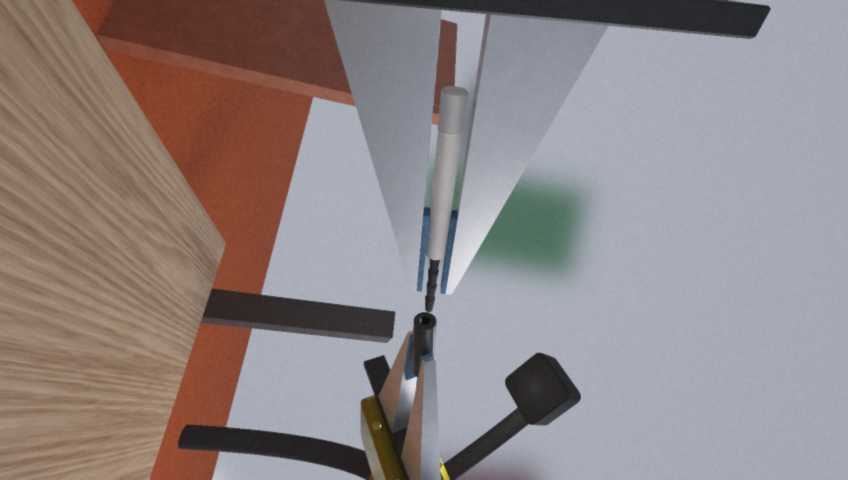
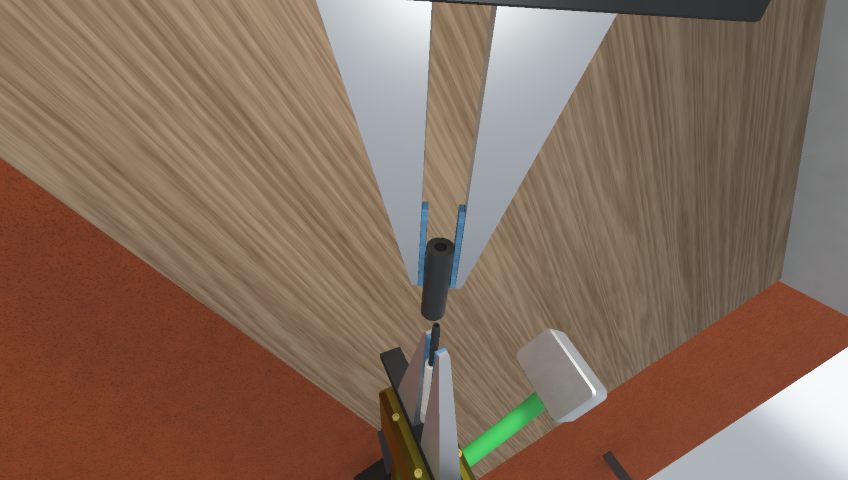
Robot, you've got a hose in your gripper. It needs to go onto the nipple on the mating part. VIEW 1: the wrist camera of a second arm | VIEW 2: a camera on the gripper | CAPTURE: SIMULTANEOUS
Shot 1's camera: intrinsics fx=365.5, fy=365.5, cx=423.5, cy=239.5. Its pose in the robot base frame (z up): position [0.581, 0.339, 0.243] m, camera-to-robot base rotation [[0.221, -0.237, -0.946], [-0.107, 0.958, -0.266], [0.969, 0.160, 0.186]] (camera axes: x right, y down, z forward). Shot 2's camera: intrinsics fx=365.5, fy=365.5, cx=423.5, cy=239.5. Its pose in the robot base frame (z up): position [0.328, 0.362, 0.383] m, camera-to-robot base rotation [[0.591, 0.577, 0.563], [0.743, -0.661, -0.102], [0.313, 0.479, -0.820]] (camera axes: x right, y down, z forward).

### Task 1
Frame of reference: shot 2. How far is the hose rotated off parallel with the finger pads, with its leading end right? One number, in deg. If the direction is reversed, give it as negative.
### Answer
-1
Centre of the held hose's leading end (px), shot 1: [425, 320]
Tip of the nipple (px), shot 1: [428, 309]
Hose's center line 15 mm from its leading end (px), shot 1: [423, 342]
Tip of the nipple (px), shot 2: [436, 325]
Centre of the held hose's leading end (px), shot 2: [432, 311]
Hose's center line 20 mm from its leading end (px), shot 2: [436, 277]
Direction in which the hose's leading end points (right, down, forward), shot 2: [-0.06, 0.74, 0.66]
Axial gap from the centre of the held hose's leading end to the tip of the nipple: 9.2 mm
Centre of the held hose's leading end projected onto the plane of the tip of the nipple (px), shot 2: [431, 325]
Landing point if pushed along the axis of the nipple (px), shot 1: [426, 305]
